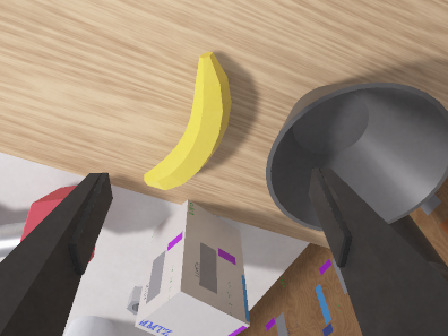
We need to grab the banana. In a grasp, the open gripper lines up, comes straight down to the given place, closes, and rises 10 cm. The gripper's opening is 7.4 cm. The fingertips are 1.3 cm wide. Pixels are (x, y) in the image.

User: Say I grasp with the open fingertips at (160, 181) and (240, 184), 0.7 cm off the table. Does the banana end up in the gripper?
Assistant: No
